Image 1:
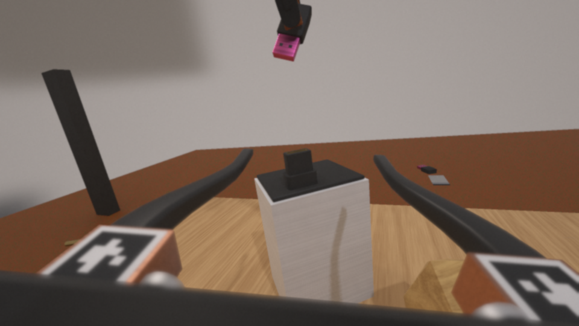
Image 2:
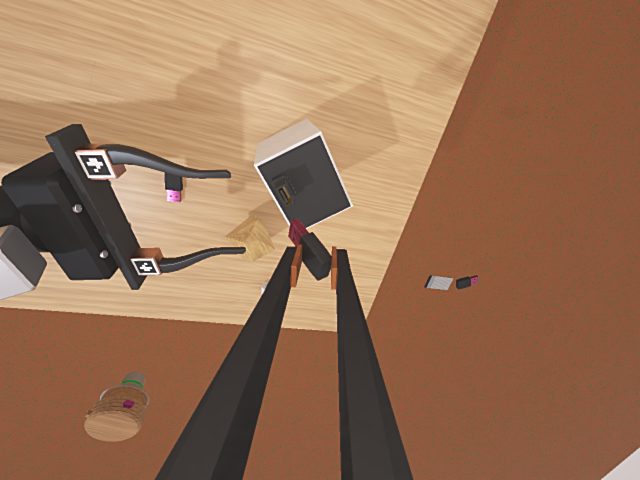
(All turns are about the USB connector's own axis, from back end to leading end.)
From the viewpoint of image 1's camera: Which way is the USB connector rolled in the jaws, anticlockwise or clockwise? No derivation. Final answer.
Anticlockwise

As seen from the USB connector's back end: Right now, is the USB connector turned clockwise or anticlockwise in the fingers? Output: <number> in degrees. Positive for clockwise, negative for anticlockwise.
12
